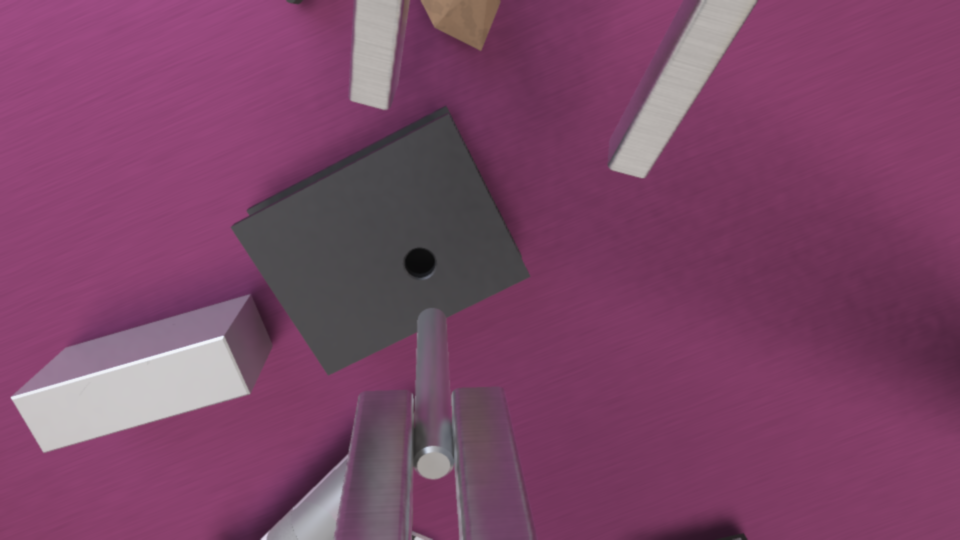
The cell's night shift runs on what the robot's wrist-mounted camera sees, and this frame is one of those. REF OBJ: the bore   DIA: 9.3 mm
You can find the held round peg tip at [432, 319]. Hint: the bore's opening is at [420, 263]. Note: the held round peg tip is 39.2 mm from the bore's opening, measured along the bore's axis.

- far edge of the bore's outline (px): [420, 278]
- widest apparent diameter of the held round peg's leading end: 23 px
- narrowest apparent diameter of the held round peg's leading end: 20 px
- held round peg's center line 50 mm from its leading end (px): [433, 445]
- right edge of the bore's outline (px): [435, 263]
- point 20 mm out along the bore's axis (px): [419, 287]
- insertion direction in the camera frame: [-0.07, -0.33, 0.94]
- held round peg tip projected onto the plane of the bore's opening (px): [430, 267]
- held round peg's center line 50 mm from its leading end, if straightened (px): [435, 432]
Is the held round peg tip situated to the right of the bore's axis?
yes
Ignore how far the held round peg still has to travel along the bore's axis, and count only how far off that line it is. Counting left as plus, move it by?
3 mm
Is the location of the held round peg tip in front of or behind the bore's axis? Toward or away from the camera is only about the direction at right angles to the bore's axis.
behind
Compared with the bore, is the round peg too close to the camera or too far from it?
Too far
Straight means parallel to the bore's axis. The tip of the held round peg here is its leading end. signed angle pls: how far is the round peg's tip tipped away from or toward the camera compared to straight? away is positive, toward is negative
-3°
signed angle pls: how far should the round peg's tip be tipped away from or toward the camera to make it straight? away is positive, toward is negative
+3°
